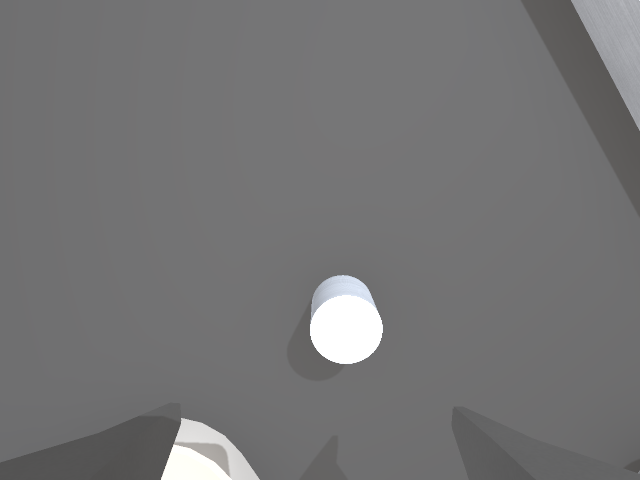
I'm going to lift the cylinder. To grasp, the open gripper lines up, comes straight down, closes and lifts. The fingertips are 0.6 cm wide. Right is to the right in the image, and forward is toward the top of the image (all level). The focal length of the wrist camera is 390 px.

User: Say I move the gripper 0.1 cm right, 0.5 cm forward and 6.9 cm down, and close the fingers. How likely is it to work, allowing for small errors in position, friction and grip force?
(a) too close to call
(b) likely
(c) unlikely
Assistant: b
